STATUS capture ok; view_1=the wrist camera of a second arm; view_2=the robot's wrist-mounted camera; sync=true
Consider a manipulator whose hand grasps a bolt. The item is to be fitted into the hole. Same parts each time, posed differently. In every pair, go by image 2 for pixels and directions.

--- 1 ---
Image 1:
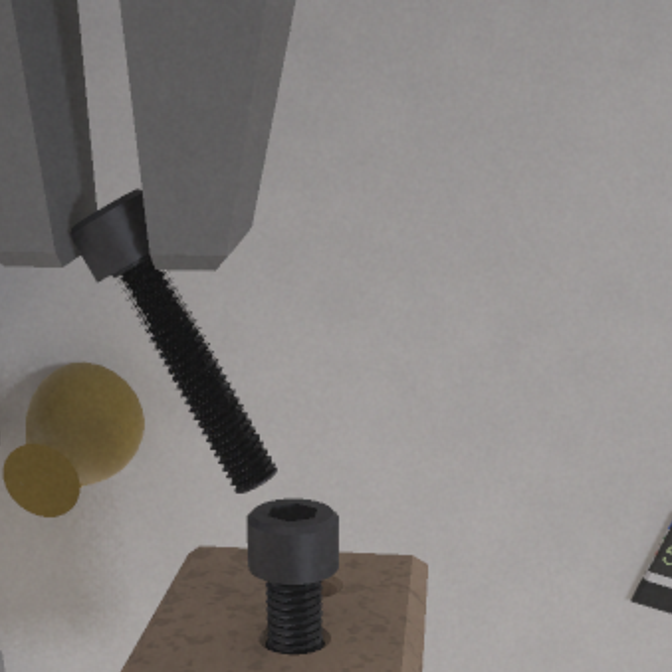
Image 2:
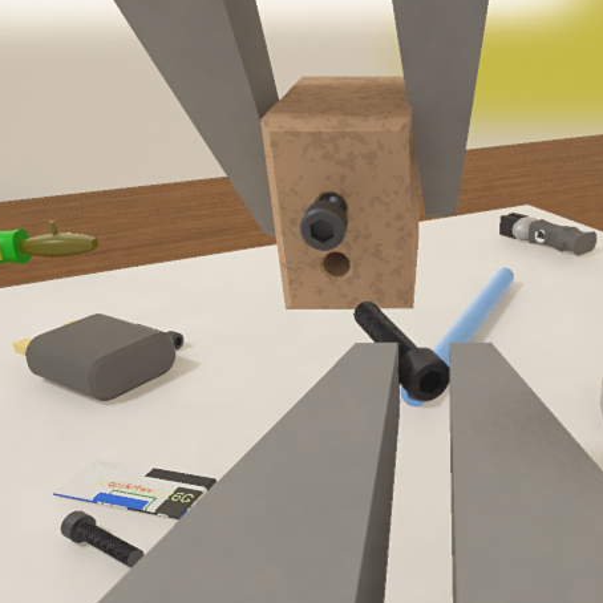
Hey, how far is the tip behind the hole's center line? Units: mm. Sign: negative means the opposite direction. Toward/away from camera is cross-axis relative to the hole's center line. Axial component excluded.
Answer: 4.0
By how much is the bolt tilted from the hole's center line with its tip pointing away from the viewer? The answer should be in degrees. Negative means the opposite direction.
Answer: 9
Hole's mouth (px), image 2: (336, 265)
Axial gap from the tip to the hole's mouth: 8.2 mm

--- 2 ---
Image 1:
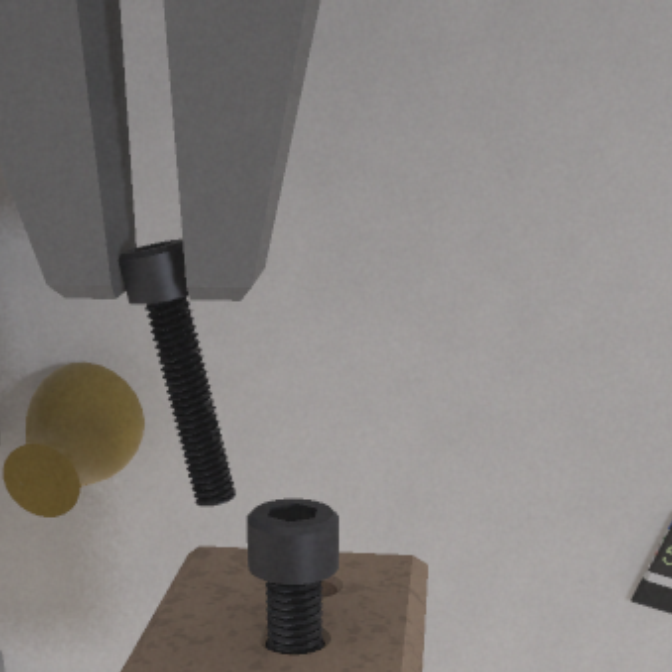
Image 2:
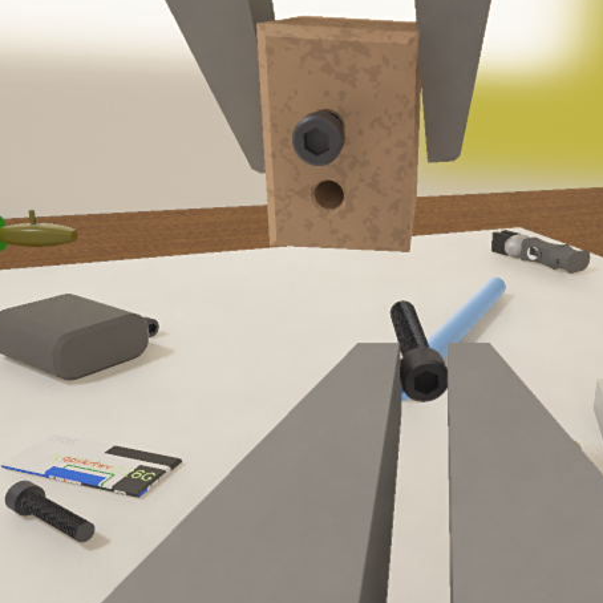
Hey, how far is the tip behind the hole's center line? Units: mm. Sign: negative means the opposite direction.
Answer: 17.5
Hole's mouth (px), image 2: (328, 195)
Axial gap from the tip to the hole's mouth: 0.6 mm
